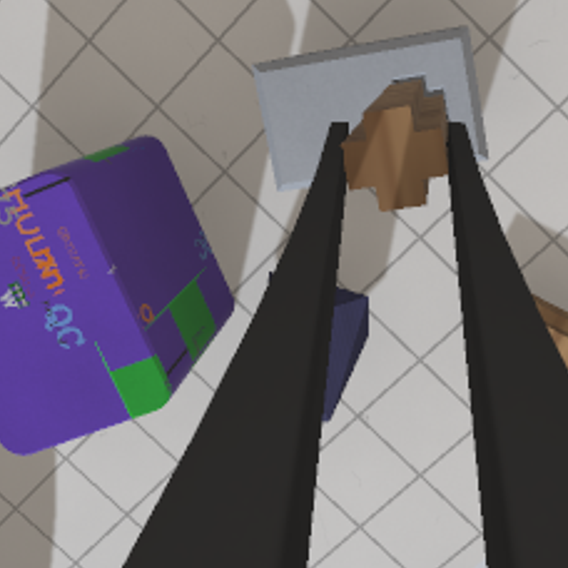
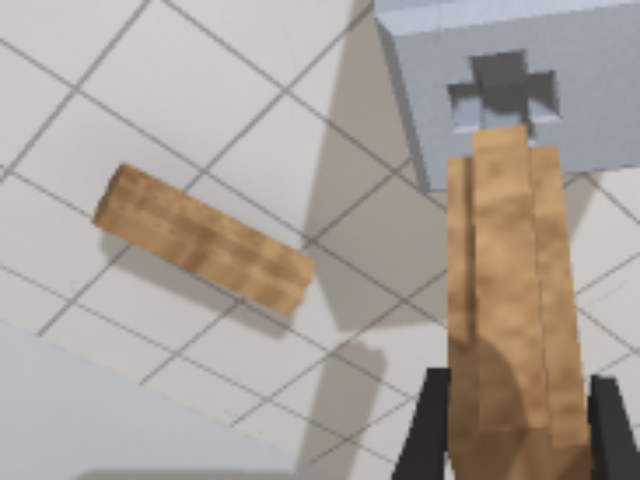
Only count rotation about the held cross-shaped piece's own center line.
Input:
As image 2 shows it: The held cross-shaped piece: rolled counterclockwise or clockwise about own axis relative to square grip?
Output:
counterclockwise

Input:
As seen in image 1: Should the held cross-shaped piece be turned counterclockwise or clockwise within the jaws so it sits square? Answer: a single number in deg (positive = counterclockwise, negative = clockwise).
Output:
-9.9

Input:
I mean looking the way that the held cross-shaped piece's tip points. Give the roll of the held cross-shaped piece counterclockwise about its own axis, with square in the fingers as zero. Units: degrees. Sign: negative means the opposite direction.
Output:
9.9

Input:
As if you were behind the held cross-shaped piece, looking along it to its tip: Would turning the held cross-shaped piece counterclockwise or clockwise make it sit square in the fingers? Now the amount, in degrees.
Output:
clockwise, 9.9°
